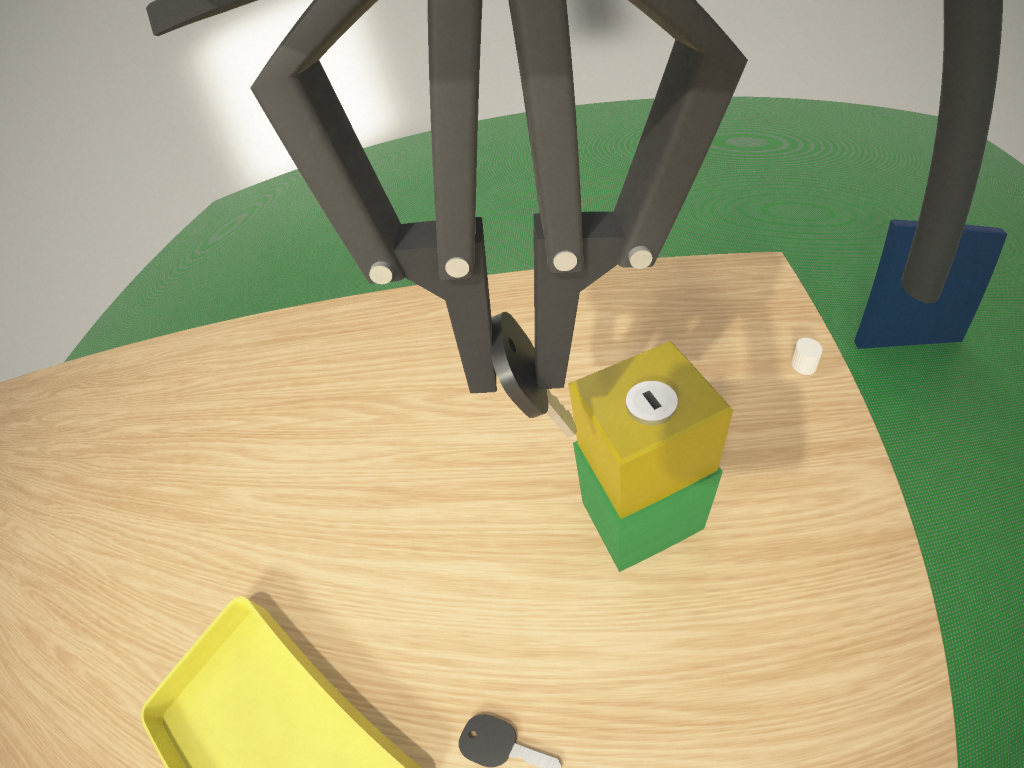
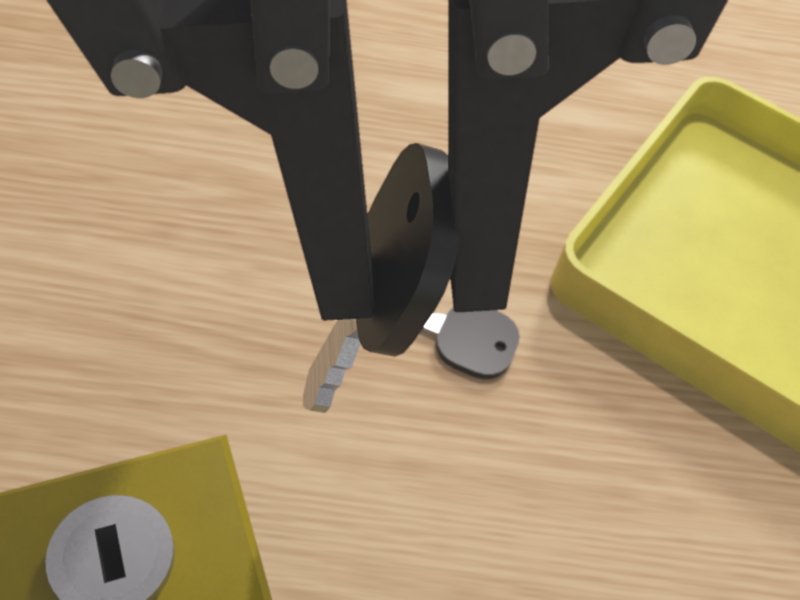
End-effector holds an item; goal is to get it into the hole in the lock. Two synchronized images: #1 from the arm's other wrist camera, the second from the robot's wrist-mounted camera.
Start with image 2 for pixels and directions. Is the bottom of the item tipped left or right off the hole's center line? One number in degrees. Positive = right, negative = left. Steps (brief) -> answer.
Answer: Bottom at (310, 402)
30 mm back along its center line: (382, 283)
If it were straight, that would be at (320, 294)
The difference has a component of 65.5 px right
At about 7.31 px/mm, that's 65.5 / 7.31 = 9.0 mm
Its back end leans asin(9.0 / 30) = 17° that way, so its bottom points left
Answer: -17
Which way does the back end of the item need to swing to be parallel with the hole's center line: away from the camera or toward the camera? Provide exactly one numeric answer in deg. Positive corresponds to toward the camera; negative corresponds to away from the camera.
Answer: 3
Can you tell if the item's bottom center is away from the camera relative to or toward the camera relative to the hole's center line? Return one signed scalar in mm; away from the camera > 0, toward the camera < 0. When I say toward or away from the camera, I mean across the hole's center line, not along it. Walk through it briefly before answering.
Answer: Image 2: bottom at (310, 402), hole at (110, 553)
Image 1: bottom at (572, 429), hole at (651, 400)
Let g be the gap along the axis, d the offset away from image 2's camera, and s the offset to the right in image 2
s ≈ 33.4 mm
In image 2 it looks 8.7 mm out along the axis: 0.37 g + 0.89 d - 0.27 s = 8.7
In image 1 it looks -10.2 mm out along the axis: 0.65 g - 0.69 d - 0.32 s = -10.2
Solving: g = 15.2 mm, d = 13.6 mm
Answer: 13.6
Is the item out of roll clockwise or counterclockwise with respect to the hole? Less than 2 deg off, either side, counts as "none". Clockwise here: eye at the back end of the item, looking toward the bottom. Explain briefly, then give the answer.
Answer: Across its bottom, its midline runs from (303, 401) to (318, 403)
Matched to the hole, that would run from (303, 403) to (318, 401)
So it's rolled about 17° clockwise
Answer: clockwise
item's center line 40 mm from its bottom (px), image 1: (514, 358)
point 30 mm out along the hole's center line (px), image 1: (653, 339)
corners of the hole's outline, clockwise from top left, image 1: (641, 393), (649, 390), (662, 406), (654, 410)
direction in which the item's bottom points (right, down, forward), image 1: [0.47, 0.52, 0.71]
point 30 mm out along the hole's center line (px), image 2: (78, 473)
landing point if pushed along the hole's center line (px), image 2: (307, 445)
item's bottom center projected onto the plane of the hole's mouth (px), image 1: (577, 456)
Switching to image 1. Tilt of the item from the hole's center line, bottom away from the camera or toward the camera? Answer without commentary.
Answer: away
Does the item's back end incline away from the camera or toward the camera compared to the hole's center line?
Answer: toward
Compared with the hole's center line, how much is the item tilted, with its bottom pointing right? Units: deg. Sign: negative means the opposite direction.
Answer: 15
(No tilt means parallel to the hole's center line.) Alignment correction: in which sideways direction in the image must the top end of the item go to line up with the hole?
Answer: Right
